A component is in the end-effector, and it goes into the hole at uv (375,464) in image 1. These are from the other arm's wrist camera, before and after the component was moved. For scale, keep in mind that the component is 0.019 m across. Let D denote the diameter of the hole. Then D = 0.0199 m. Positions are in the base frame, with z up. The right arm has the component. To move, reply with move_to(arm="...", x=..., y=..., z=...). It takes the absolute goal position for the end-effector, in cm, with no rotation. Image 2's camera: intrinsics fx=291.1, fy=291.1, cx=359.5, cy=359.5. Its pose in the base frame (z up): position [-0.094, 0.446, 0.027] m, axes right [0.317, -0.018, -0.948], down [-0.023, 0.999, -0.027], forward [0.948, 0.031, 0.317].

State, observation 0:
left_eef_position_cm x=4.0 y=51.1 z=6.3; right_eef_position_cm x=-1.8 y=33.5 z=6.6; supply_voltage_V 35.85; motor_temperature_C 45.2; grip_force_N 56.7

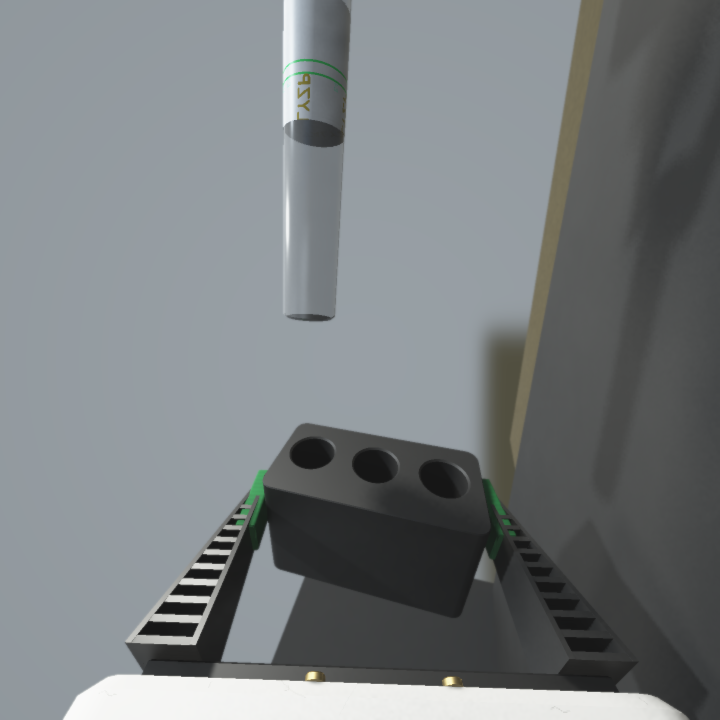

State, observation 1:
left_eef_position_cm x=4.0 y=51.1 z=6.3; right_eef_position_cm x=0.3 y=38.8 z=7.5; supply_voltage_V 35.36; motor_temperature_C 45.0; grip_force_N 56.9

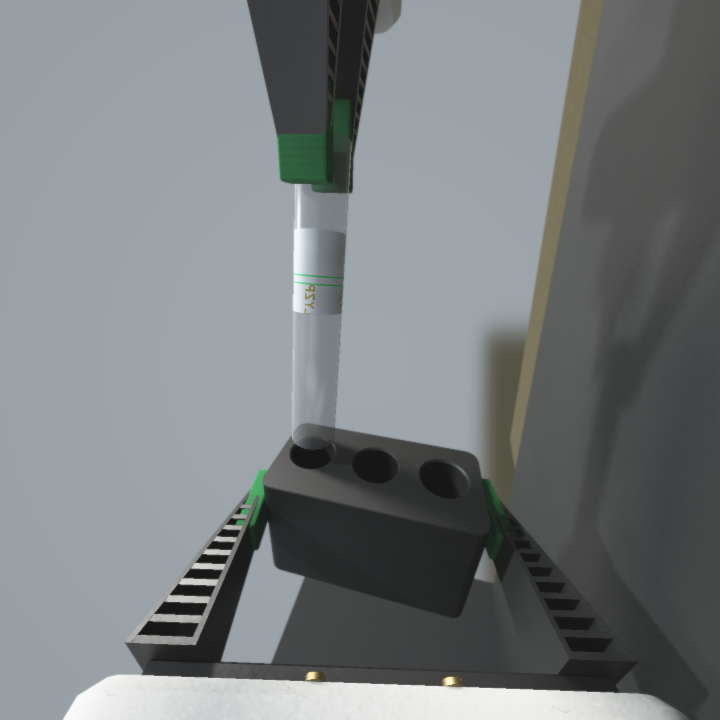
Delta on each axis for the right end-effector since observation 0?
x=2.1 y=5.3 z=0.9

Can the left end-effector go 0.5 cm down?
move_to(arm="left", x=4.0, y=51.1, z=5.8)
